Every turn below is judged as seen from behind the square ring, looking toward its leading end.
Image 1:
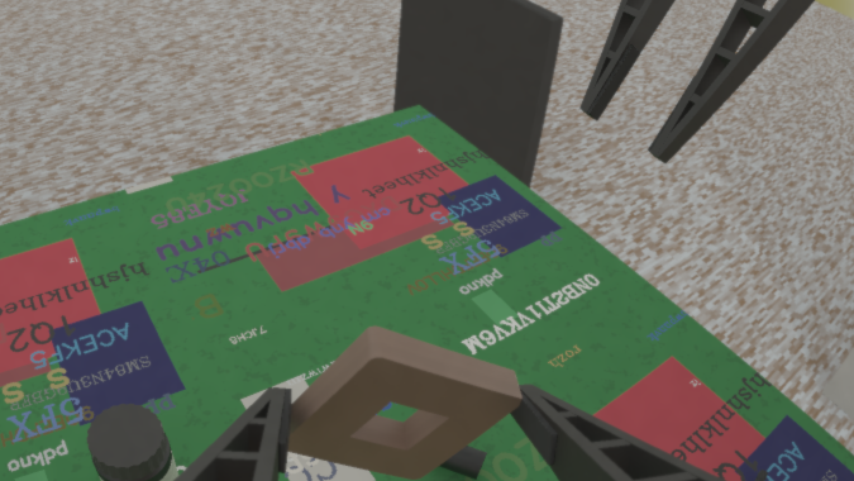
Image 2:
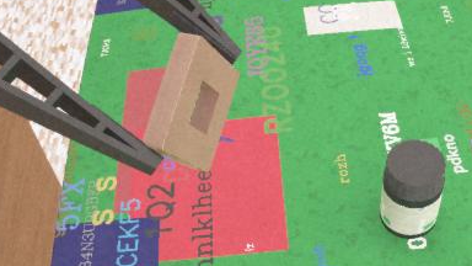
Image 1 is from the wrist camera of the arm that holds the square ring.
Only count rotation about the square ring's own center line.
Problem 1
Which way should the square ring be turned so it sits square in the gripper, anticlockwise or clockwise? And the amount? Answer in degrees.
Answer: Anticlockwise, 29°
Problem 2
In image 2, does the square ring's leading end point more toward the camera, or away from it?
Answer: Toward
